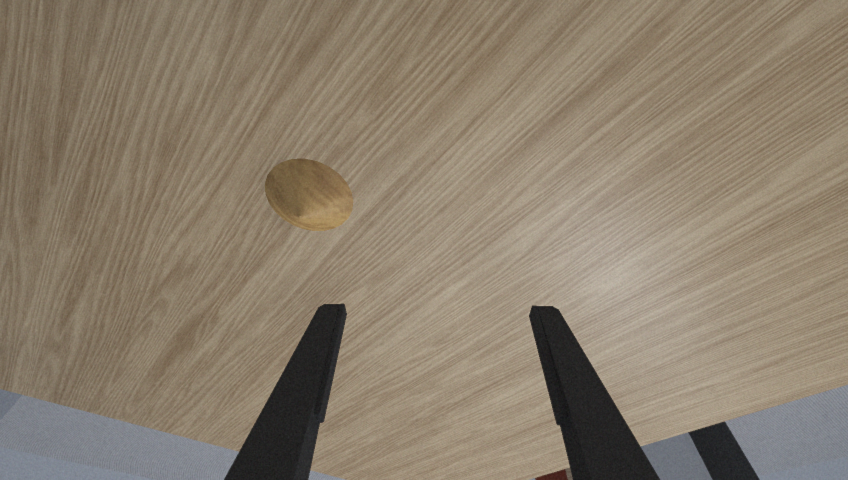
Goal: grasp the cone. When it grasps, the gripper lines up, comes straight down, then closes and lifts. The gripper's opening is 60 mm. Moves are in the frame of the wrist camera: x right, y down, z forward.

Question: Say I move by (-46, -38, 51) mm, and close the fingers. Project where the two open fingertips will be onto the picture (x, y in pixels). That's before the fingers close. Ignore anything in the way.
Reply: (272, 207) and (400, 208)

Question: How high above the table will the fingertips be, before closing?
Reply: 10 mm

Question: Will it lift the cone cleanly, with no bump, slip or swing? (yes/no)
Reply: no

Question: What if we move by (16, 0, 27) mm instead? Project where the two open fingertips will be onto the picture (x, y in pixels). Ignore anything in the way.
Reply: (399, 295) and (549, 297)

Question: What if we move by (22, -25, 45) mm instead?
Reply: (416, 235) and (550, 236)
